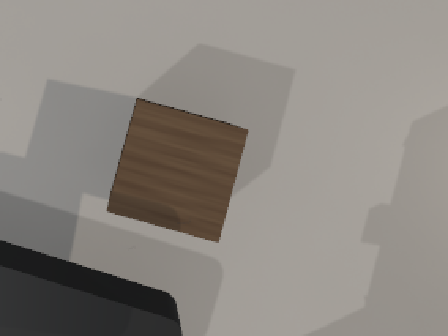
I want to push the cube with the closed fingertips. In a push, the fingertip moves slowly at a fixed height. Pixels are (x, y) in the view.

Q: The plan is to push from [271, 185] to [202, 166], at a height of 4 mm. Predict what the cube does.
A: It slides along with almost no turn.
